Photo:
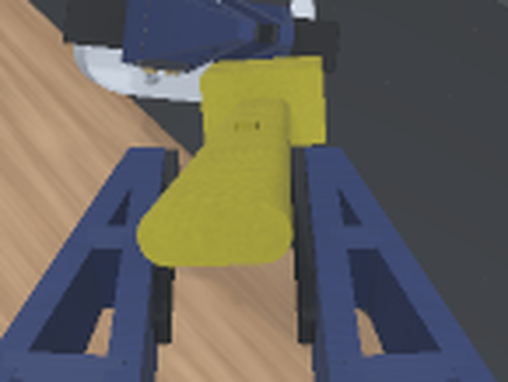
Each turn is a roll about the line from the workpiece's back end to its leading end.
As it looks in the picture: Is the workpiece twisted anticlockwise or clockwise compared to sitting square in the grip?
anticlockwise
